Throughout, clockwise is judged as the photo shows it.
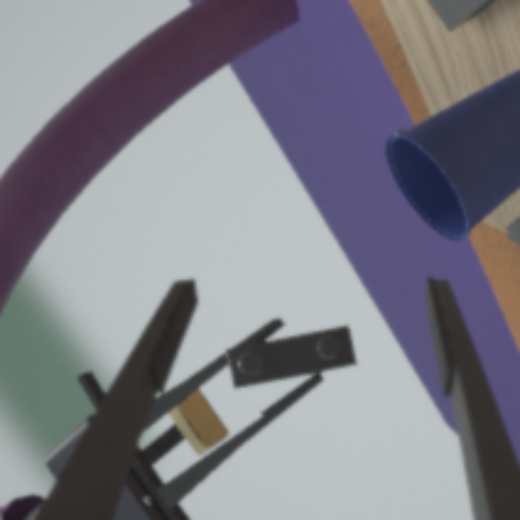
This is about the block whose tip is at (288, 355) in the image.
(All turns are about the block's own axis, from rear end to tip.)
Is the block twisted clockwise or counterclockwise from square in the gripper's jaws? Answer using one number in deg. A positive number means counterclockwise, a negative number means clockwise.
-24
